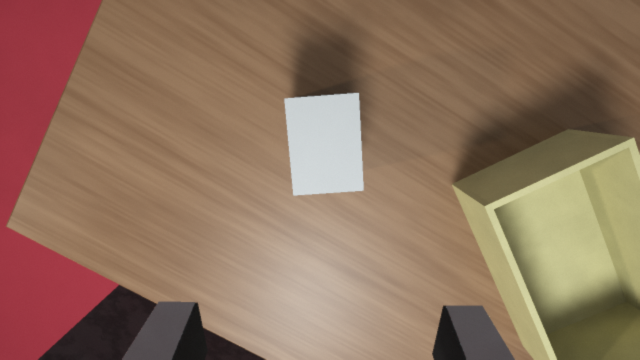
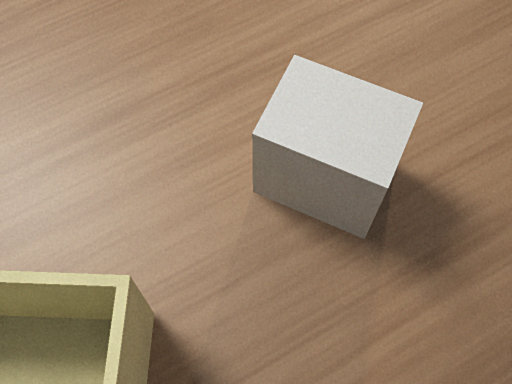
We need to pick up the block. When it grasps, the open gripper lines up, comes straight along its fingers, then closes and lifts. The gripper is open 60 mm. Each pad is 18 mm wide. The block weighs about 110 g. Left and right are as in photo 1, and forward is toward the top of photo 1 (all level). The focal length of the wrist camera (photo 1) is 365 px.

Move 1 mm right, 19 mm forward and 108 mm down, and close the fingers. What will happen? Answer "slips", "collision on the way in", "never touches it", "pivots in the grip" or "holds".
never touches it
